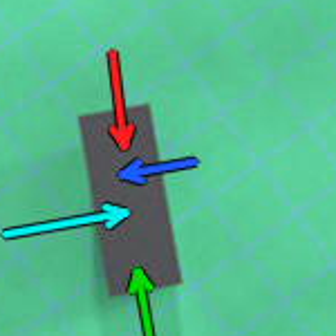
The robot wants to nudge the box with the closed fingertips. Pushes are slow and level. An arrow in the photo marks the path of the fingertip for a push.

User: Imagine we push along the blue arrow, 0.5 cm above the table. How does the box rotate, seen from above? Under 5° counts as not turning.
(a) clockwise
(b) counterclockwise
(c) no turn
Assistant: b
